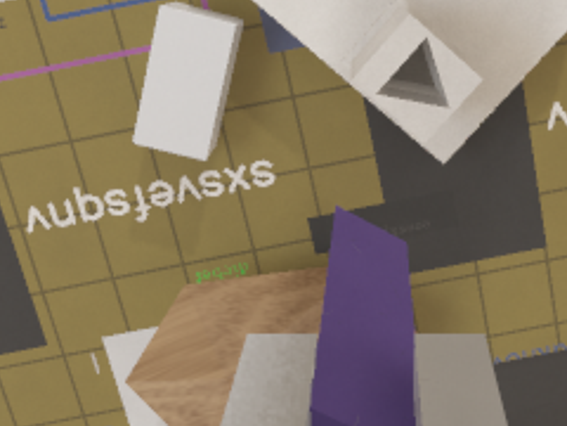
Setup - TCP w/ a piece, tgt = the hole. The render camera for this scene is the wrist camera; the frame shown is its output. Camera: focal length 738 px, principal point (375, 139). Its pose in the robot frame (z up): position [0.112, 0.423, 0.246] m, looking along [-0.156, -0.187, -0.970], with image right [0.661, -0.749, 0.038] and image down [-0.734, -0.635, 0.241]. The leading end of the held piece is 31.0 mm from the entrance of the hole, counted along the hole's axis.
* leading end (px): (359, 242)
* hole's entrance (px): (417, 79)
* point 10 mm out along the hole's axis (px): (421, 86)
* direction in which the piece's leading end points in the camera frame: [0.00, -0.32, 0.95]
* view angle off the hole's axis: 11 degrees
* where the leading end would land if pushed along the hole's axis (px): (357, 198)
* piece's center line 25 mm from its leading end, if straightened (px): (362, 290)
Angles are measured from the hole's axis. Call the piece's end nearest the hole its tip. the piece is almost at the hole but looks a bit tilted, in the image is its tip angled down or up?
its tip is angled up.
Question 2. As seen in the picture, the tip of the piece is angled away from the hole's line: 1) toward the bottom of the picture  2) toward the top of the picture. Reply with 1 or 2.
2
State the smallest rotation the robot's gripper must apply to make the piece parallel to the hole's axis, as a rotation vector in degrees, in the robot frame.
[-1, 5, 0]
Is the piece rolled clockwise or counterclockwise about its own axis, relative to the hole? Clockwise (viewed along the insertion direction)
counterclockwise
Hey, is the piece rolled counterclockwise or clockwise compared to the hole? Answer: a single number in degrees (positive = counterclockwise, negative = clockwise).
42
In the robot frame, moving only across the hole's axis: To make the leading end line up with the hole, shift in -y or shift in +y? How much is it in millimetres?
10 mm +y
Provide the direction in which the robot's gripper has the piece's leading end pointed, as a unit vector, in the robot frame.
[0.08, 0.02, -1.00]
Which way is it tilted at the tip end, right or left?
right
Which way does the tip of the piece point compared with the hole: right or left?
Right
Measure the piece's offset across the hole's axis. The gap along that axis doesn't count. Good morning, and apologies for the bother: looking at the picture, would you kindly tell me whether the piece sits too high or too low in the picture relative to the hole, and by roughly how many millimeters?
Too low, by 32 mm
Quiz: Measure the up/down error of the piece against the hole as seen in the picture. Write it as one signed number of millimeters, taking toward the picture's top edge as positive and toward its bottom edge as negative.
-32 mm
